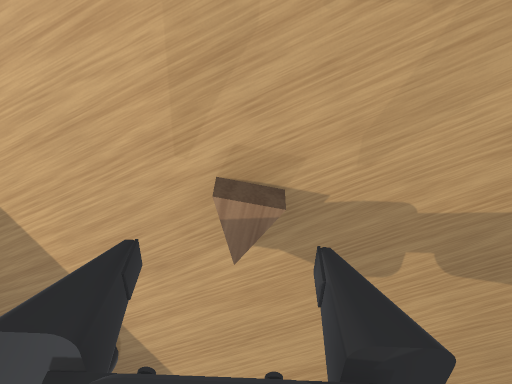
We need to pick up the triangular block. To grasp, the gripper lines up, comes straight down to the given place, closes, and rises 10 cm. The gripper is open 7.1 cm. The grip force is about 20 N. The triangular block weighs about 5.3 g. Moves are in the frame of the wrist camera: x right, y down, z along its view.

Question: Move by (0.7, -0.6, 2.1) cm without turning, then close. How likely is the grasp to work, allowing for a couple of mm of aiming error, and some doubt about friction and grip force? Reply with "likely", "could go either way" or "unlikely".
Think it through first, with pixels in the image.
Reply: Open fingertips: (168, 232) and (323, 238)
Their height above the table: 1.0 cm
Way in: clear.
The fingers overlap it by 0.5 cm from their tips.
Width at the pads: 1.7 cm
Once gripped, the pads press on it about 25° from head-on.
Weight: about 5.3 g
Center of mass: (244, 214), 1.0 cm horizontally from the middle of where it's gripped
The pads can hold that.
Answer: likely

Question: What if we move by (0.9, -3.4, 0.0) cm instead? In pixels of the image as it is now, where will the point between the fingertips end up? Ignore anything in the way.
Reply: (250, 172)
